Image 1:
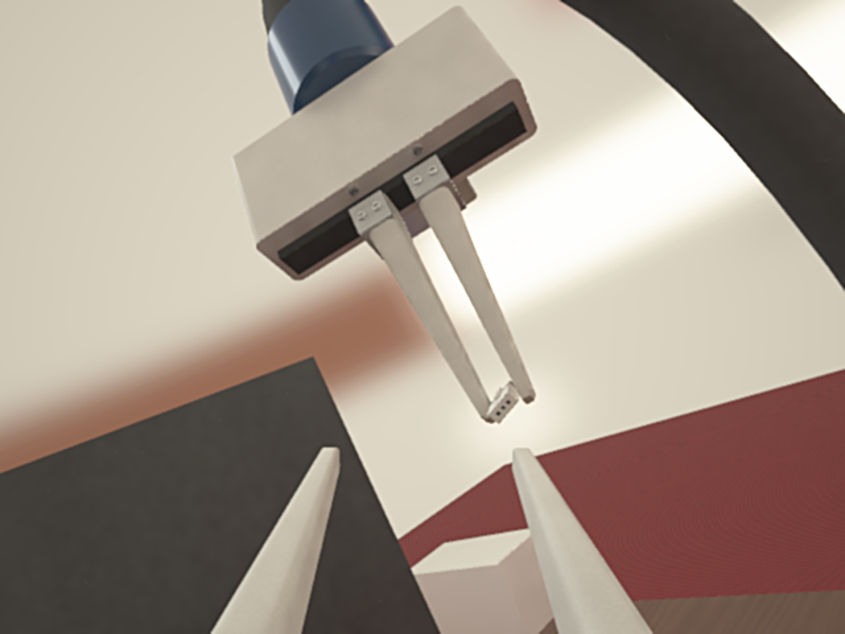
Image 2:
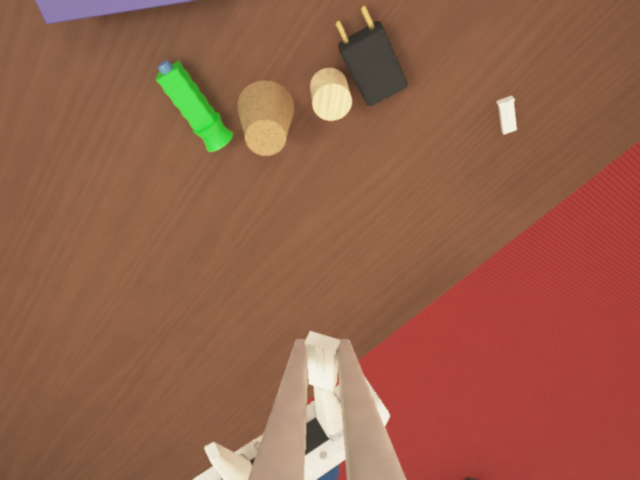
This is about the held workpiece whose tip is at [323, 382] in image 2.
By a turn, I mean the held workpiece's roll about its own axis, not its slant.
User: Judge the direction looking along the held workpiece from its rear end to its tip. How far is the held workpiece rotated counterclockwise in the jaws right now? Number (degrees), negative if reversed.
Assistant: -20

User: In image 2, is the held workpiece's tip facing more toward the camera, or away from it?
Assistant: Away

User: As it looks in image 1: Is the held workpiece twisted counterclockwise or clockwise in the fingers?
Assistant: Counterclockwise

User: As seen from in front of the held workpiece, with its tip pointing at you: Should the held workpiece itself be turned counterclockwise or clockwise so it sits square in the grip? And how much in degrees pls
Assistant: Clockwise, 20°

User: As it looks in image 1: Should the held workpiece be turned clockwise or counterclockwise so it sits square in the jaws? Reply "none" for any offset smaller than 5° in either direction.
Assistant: Clockwise
